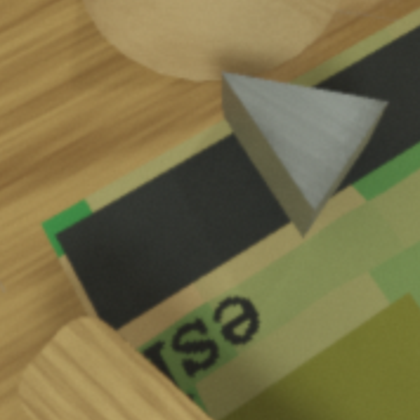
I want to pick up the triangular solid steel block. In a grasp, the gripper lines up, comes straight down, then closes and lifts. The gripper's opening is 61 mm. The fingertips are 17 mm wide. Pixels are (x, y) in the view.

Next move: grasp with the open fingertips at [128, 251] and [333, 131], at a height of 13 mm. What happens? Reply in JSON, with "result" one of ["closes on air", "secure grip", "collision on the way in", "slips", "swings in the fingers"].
{"result": "collision on the way in"}
